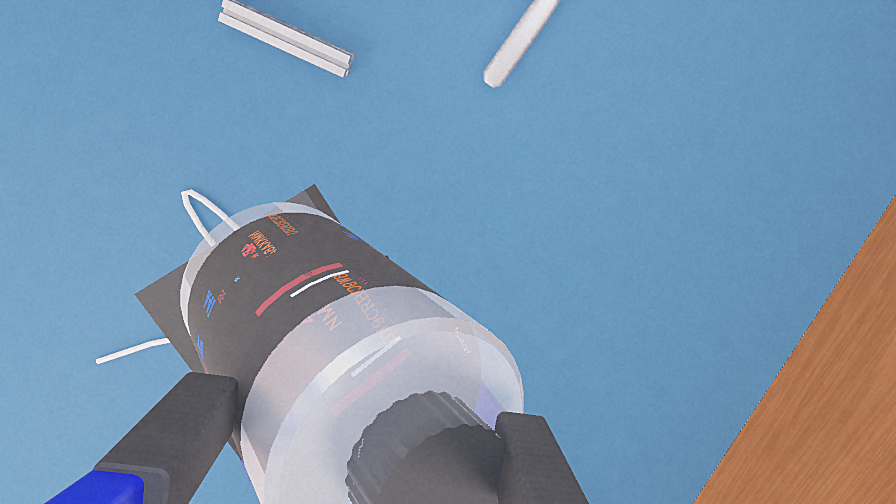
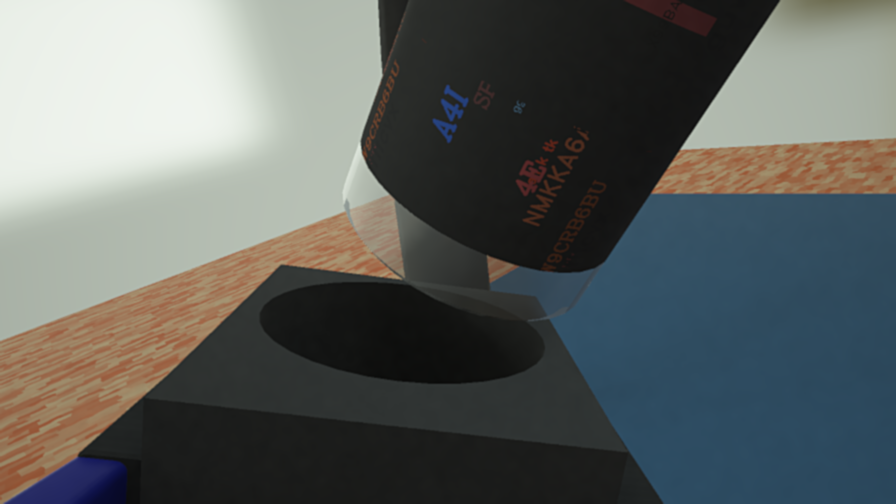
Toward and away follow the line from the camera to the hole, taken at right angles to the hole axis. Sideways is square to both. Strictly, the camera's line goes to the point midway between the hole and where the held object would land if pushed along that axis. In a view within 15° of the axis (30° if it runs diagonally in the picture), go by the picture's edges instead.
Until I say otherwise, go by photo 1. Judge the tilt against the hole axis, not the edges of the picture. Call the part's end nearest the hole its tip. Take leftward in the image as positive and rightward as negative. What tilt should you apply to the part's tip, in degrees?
-25°
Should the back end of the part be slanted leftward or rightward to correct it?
It should be slanted leftward.
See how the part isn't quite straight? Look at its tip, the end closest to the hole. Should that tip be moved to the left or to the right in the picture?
Right
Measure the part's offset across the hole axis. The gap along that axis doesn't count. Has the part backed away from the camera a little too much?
No
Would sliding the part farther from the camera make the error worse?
No
